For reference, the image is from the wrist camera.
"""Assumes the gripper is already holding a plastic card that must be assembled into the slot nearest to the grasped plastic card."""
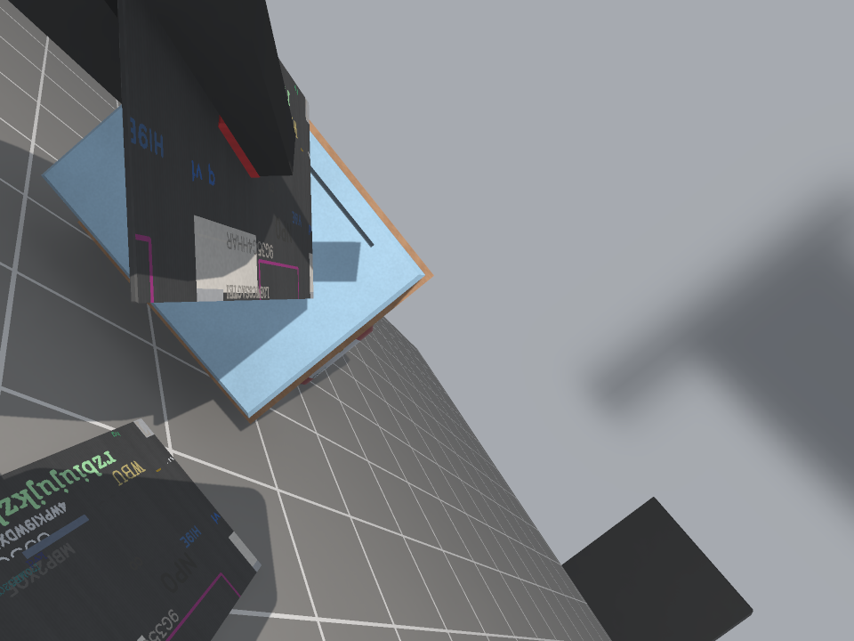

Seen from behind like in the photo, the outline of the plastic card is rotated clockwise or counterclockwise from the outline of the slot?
clockwise
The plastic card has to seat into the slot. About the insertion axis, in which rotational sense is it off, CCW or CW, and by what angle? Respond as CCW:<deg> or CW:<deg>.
CW:38
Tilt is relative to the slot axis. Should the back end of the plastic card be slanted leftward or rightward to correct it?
It should be slanted rightward.
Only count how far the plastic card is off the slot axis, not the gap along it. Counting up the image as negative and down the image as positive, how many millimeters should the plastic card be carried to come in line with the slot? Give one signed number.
-9 mm
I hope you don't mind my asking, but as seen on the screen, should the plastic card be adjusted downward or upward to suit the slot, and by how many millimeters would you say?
Upward, 9 mm
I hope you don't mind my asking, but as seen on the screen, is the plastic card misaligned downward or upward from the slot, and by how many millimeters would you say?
Downward, 9 mm
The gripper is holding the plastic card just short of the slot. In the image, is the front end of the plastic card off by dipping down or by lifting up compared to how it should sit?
down
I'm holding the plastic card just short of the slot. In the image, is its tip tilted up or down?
Down
